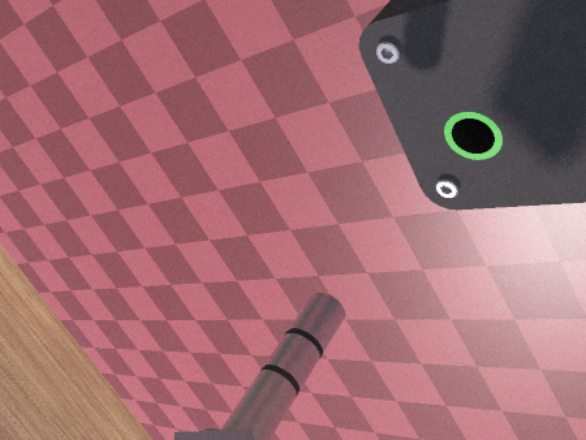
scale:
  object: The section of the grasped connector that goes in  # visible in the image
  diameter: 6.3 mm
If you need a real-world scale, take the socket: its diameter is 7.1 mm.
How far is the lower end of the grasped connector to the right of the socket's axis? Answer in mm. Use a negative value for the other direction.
-5.4

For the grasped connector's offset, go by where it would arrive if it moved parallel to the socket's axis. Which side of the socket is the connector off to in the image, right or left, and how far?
Left, 5.4 mm

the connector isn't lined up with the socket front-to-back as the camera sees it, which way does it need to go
forward, toward the camera

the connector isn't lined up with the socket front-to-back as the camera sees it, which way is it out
back, away from the camera

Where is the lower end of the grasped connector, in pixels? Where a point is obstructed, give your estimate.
(329, 303)

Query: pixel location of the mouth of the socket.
(472, 136)

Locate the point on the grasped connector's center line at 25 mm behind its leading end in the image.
(251, 425)

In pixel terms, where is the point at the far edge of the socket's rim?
(463, 150)

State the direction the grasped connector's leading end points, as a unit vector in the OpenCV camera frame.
[0.55, -0.58, 0.61]

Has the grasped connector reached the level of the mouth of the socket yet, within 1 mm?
no

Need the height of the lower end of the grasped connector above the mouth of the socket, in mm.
32.2 mm

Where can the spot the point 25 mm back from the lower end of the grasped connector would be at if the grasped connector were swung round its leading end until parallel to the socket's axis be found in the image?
(251, 426)

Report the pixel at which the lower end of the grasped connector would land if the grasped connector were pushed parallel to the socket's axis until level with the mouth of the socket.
(405, 185)

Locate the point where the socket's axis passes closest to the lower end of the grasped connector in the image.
(399, 261)

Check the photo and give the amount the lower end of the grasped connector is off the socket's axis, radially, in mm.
18.4 mm
